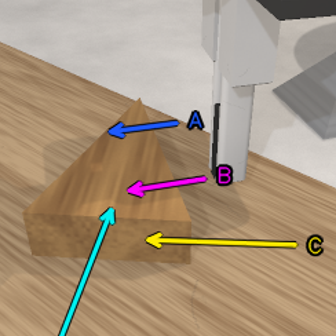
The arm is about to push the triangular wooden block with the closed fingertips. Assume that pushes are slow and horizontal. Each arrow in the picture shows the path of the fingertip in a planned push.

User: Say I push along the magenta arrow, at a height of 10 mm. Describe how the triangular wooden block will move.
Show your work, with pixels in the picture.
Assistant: The push goes from (204, 178) to (130, 190).
In the picture, it goes mostly left.
The center of mass is at (121, 189).
The push's line passes through the center of mass.
Pushing left, through the center of mass, slides it with almost no turn.
Answer: It slides along with almost no turn.
